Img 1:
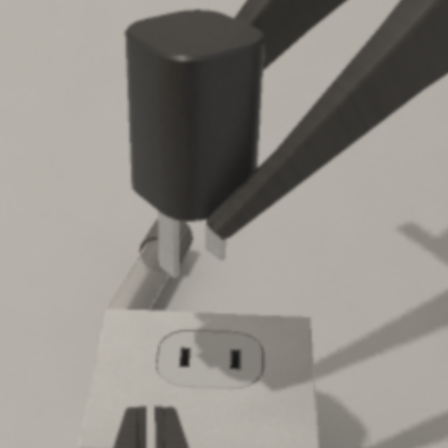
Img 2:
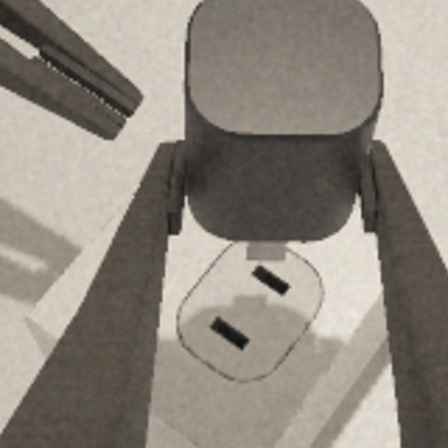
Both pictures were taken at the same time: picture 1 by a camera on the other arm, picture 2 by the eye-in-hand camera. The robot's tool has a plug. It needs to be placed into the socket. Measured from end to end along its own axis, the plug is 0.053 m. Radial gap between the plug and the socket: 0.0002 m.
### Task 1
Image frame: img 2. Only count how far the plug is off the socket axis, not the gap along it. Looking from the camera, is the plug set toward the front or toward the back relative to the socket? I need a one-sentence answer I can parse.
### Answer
It is set toward the back.

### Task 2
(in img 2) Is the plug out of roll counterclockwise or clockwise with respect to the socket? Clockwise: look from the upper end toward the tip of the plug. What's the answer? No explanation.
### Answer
Counterclockwise

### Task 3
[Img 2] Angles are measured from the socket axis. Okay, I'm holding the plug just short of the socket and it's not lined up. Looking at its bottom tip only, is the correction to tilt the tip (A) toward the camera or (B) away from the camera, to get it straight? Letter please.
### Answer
A

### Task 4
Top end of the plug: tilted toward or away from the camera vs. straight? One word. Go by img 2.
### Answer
toward

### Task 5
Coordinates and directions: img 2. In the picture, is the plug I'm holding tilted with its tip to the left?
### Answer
Yes

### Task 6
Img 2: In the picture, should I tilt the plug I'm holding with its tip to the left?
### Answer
No
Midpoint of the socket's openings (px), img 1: (210,358)
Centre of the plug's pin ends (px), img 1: (192,263)
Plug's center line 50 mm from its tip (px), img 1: (193,46)
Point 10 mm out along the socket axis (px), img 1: (211,328)
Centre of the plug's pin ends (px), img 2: (265,221)
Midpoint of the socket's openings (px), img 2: (250,306)
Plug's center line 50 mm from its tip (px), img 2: (283,69)
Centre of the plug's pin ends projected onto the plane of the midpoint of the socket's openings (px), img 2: (266,287)
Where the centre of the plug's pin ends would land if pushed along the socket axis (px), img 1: (191,356)
